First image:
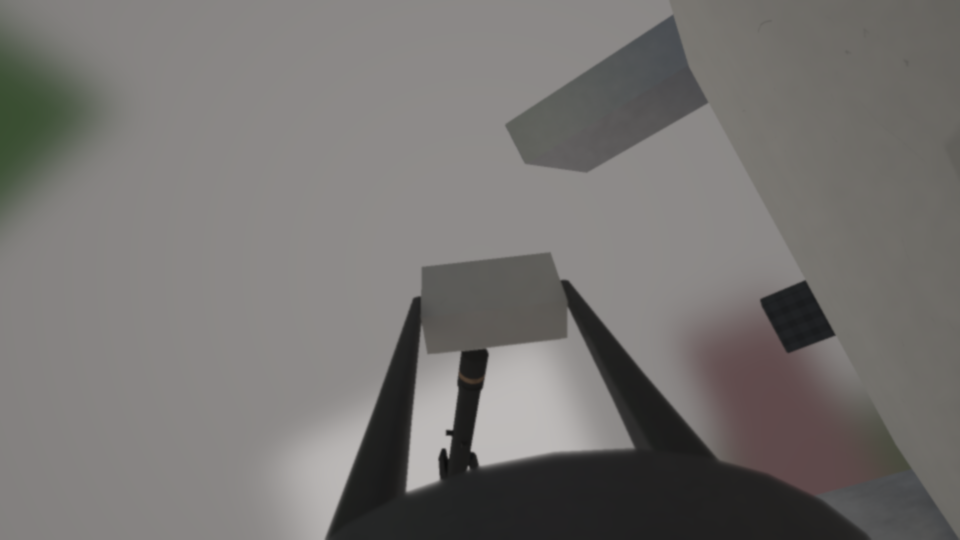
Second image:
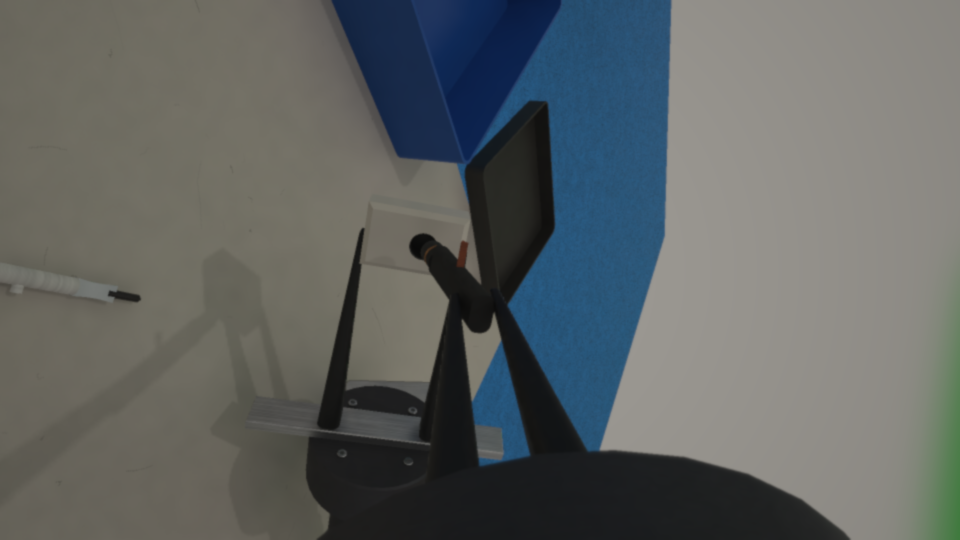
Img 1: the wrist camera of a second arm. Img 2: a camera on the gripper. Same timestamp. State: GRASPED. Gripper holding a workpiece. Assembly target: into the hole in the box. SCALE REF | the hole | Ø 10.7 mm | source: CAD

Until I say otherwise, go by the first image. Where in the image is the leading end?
[475, 352]
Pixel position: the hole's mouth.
[482, 327]
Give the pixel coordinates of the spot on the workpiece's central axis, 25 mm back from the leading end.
[467, 402]
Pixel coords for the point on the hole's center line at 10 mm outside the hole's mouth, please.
[484, 351]
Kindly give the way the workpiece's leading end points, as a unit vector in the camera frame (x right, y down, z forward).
[0.12, -0.80, -0.59]
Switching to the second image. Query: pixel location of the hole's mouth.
[423, 246]
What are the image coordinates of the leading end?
[432, 251]
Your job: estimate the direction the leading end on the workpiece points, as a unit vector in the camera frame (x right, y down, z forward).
[-0.28, -0.29, 0.91]
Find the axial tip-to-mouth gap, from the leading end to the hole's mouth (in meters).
0.0121 m
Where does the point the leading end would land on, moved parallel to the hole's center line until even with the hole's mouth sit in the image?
[432, 242]
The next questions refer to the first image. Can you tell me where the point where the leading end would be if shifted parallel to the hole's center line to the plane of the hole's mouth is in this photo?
[471, 323]
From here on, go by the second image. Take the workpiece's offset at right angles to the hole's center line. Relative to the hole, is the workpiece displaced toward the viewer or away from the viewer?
Toward the viewer
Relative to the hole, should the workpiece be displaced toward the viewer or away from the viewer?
Away from the viewer
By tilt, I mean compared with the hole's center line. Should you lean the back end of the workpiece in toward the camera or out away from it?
away
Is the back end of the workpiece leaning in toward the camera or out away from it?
toward
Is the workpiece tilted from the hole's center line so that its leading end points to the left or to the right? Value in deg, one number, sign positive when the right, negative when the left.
-12
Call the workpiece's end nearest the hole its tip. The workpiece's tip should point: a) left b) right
b
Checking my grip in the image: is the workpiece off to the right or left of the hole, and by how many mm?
Right, 3.6 mm
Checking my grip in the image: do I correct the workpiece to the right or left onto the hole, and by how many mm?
Left, 3.6 mm
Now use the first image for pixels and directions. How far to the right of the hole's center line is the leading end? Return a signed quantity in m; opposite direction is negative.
-0.0032
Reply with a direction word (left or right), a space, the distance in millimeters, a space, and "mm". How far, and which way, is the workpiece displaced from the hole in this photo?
left 3.2 mm
